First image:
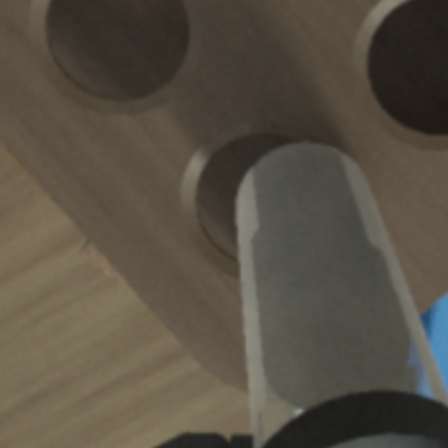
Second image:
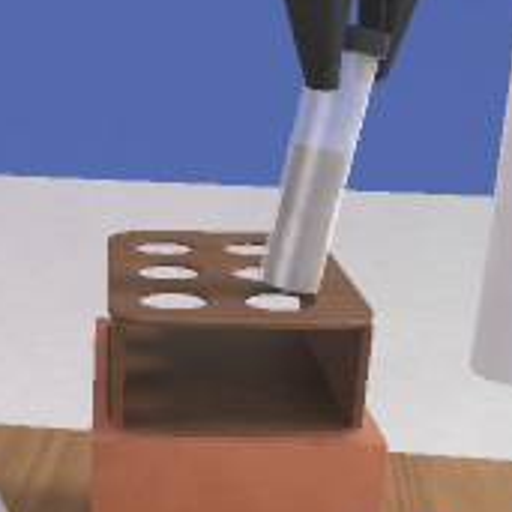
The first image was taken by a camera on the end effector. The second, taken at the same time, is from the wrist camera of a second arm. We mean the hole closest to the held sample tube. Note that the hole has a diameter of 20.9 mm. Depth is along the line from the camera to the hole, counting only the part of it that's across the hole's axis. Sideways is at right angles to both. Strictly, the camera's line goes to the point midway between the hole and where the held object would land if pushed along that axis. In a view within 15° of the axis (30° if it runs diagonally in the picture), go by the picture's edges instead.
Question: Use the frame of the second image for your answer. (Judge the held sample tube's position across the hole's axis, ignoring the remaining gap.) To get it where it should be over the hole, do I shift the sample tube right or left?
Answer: left
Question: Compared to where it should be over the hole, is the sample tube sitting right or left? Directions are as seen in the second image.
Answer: right
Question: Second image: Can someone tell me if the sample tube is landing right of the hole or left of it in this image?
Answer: It's landing right of it.
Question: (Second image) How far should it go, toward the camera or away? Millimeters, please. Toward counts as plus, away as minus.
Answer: +5.6 mm
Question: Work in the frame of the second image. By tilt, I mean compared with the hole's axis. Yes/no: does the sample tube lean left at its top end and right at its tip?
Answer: no
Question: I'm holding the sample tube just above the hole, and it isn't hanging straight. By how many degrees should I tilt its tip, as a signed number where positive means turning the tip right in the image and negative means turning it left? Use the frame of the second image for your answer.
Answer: 9.5°
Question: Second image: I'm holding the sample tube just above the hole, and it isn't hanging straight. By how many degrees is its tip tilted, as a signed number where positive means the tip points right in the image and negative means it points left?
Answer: -9.5°
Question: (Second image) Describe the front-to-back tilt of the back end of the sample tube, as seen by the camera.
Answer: Leaning away from the camera
